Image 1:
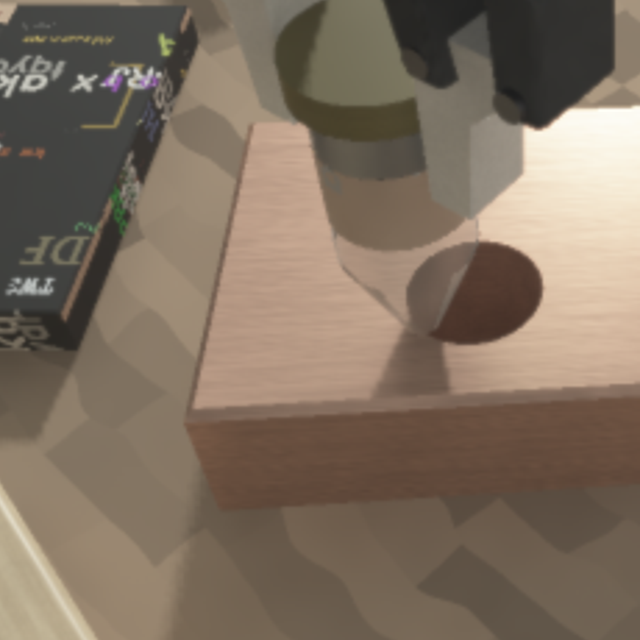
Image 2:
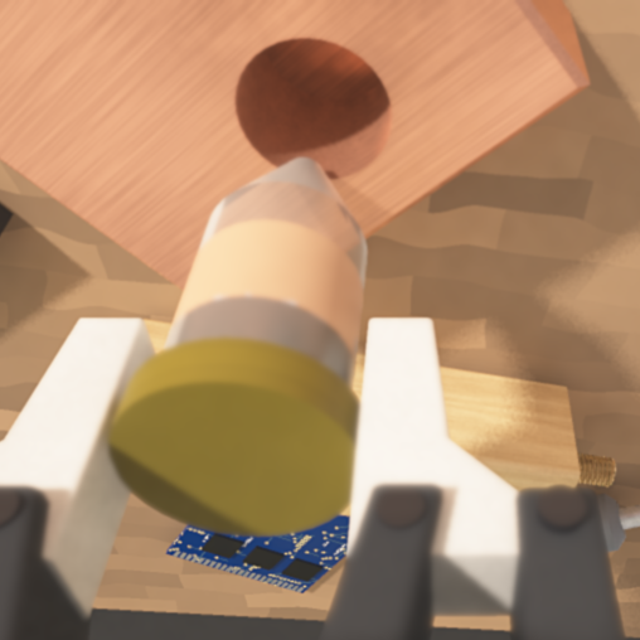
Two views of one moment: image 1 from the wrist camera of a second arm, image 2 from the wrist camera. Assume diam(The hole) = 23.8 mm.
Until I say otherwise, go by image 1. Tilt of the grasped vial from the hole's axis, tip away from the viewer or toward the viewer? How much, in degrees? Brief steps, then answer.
If it were straight, the grasped vial would be seen about 40° from end-on
It's seen about 42° from end-on
Its back end leans 42 - 40 = 2° away from the viewer, so its tip points toward the viewer
Answer: 2° toward
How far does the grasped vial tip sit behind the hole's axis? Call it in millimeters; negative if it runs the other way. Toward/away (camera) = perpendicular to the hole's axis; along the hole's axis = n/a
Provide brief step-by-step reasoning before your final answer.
Image 1: tip at (422, 322), hole at (474, 291)
Image 2: tip at (305, 172), hole at (314, 113)
Let g be the gap along the axis, d the offset away from image 1's camera, and s the offset to the right in image 1
s ≈ -9.6 mm
In image 1 it looks -3.8 mm out along the axis: 0.66 g + 0.75 d + 0.02 s = -3.8
In image 2 it looks 9.4 mm out along the axis: 0.5 g - 0.36 d - 0.78 s = 9.4
Solving: g = 0.2 mm, d = -5.0 mm
Answer: -5.0
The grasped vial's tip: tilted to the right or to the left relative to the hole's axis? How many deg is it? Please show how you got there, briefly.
Tip at (422, 322)
50 mm back along its center line: (383, 97)
If it were straight, that would be at (380, 102)
The difference has a component of 3.1 px to the right
At about 7.07 px/mm, that's 3.1 / 7.07 = 0.4 mm
Its back end leans asin(0.4 / 50) = 0° that way
Answer: 0°
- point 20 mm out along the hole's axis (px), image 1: (463, 211)
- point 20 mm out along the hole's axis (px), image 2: (299, 188)
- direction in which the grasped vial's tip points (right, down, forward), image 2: [-0.02, -0.71, 0.71]
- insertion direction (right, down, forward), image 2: [-0.03, -0.72, 0.69]
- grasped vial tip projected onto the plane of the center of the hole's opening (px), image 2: (305, 172)
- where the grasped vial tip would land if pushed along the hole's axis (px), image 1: (422, 322)
